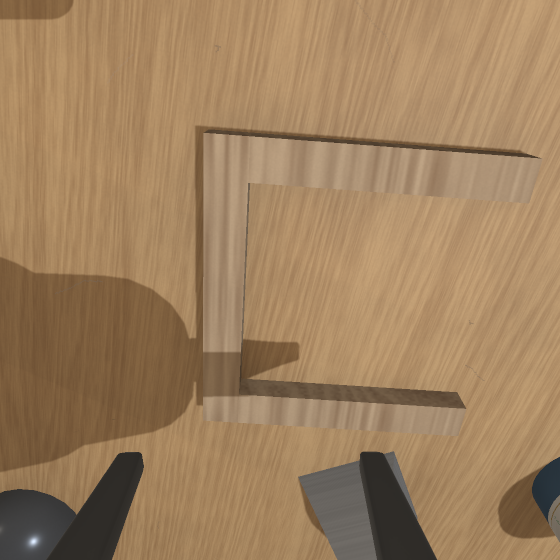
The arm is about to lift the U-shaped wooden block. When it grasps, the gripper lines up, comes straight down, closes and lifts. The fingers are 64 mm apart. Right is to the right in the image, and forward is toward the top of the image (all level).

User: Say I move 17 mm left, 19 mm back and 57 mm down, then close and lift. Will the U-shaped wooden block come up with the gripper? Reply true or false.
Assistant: false
